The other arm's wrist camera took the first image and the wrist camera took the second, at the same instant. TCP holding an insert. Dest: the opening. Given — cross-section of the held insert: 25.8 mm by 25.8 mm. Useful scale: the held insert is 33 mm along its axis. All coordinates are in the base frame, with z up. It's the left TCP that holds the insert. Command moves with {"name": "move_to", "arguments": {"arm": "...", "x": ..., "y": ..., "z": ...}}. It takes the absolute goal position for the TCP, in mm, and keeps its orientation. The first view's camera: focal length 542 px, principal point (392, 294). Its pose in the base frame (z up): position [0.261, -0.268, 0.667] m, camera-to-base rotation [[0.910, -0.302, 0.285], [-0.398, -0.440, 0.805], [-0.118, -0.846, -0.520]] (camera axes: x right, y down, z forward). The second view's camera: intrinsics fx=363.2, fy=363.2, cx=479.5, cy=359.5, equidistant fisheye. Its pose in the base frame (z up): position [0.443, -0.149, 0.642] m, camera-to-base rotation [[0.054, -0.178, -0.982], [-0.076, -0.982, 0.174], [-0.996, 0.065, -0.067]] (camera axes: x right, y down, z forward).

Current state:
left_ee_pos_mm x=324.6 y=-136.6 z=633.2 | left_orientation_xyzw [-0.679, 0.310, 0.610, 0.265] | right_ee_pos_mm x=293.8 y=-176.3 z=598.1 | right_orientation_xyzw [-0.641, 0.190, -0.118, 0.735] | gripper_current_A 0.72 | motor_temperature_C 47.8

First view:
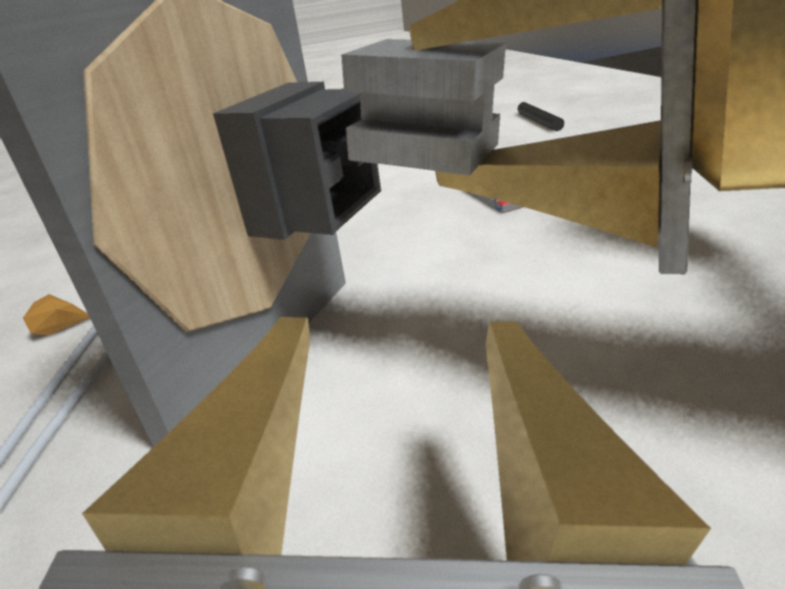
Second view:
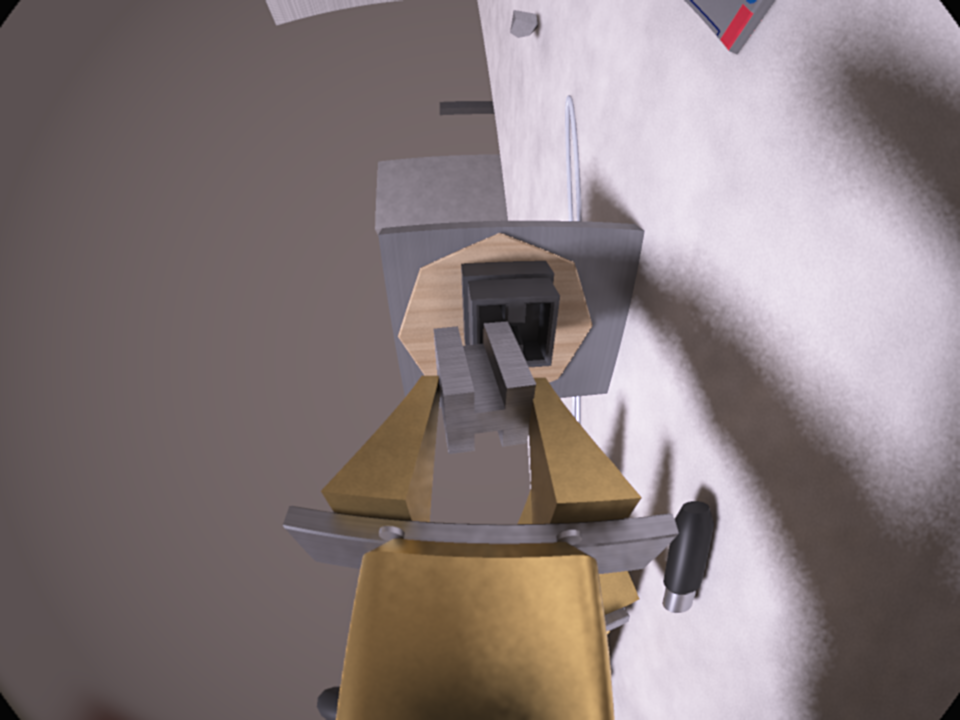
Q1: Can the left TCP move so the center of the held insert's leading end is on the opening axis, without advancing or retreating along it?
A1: {"name": "move_to", "arguments": {"arm": "left", "x": 325.5, "y": -135.8, "z": 615.7}}
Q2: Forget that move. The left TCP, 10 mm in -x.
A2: {"name": "move_to", "arguments": {"arm": "left", "x": 314.6, "y": -136.6, "z": 633.2}}
